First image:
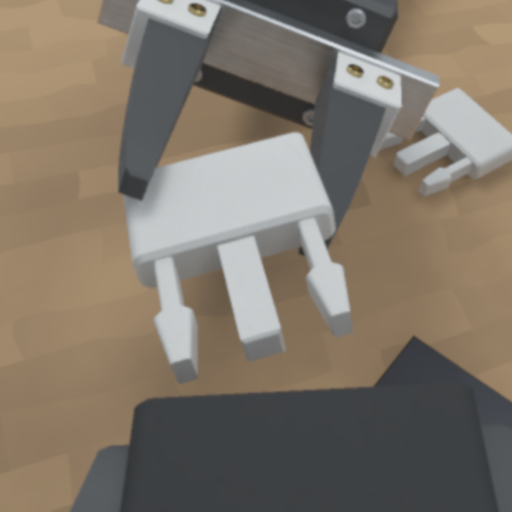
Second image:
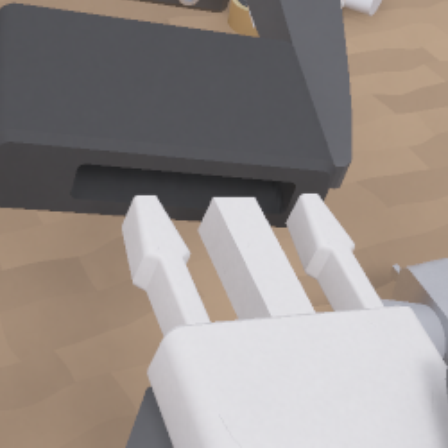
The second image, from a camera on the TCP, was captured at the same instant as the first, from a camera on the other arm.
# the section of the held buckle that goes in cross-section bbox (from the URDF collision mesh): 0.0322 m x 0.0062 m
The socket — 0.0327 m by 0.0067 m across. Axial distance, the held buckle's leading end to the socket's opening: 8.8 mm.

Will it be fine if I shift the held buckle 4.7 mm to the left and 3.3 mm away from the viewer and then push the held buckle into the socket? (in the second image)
No. Tilt the held buckle's rear end 12° to the left and 5° toward the viewer, pivoting on its leading end. Roll it 6° anticlockwise, as seen from its rear end. Then make that move, and push it straight in.

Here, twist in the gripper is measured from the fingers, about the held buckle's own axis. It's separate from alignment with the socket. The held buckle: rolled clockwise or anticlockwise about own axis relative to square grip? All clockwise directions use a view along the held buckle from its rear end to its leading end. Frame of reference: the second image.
clockwise

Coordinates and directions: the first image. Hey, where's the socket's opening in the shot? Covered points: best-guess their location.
[286, 412]

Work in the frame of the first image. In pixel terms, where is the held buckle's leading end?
[264, 347]

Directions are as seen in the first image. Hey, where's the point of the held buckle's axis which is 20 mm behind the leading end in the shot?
[239, 256]

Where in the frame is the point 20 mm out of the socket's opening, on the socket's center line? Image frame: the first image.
[284, 308]

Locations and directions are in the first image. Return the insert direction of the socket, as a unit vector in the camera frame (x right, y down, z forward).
[0.07, 0.68, -0.73]

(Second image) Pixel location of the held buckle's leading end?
[224, 210]

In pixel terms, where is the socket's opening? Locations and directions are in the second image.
[186, 190]

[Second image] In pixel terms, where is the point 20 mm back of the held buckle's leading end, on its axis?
[281, 325]

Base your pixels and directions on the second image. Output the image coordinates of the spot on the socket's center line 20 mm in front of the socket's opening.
[204, 296]

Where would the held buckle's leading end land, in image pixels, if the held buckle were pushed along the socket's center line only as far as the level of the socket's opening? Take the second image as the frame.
[215, 167]

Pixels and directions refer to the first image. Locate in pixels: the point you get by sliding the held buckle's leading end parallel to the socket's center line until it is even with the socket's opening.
[264, 396]

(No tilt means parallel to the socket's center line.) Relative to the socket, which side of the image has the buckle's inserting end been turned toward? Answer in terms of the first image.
Right

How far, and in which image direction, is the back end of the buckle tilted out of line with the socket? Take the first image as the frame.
13° to the left

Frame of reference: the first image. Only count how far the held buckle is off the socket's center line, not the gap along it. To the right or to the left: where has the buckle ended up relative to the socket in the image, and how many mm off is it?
To the left, 3.3 mm

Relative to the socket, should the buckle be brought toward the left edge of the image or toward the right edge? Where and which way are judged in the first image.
It should be brought toward the right edge.
